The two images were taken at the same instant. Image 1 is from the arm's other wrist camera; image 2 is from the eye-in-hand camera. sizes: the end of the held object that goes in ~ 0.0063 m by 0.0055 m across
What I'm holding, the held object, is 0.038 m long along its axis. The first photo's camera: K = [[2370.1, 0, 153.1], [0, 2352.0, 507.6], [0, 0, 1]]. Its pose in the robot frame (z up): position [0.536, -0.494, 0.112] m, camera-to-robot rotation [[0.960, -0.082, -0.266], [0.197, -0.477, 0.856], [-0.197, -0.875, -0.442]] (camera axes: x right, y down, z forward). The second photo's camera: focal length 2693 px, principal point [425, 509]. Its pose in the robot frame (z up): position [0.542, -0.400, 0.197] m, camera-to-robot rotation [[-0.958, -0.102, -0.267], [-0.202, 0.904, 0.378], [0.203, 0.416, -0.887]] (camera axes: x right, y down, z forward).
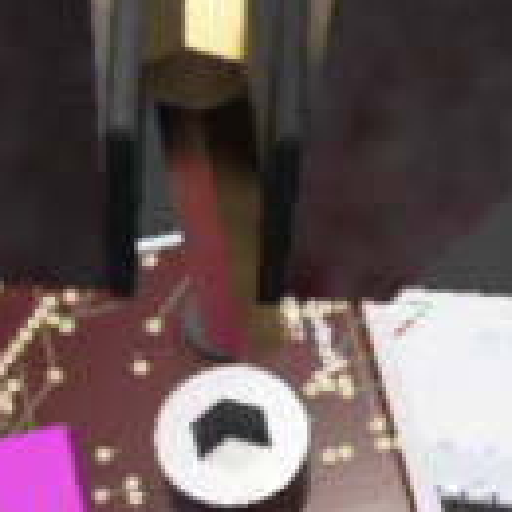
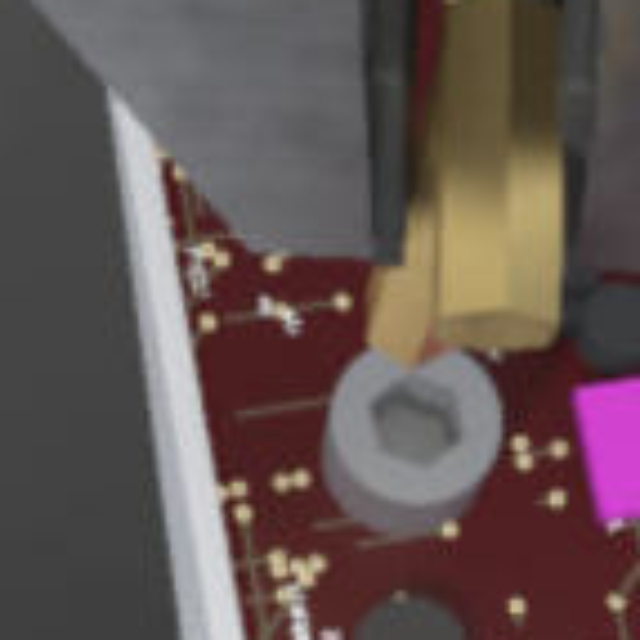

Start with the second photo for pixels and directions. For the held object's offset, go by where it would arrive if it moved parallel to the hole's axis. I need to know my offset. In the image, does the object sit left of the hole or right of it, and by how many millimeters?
Left of it, 2.2 mm

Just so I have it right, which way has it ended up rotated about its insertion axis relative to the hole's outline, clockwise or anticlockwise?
Clockwise

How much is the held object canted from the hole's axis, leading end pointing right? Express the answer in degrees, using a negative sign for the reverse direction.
-1
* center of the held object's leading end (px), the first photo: [244, 325]
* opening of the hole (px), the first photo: [231, 434]
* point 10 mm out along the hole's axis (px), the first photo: [221, 375]
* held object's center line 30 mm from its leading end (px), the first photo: [202, 79]
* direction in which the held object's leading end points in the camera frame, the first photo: [0.11, 0.39, 0.91]
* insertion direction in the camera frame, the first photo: [0.10, 0.40, 0.91]
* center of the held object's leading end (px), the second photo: [412, 321]
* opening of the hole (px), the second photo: [416, 420]
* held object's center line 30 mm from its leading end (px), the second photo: [484, 123]
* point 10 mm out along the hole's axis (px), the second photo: [433, 374]
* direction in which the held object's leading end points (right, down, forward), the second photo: [-0.12, 0.25, 0.96]
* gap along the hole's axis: 18.5 mm
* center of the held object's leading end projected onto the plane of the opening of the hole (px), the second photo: [384, 410]
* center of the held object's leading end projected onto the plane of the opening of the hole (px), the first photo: [260, 440]
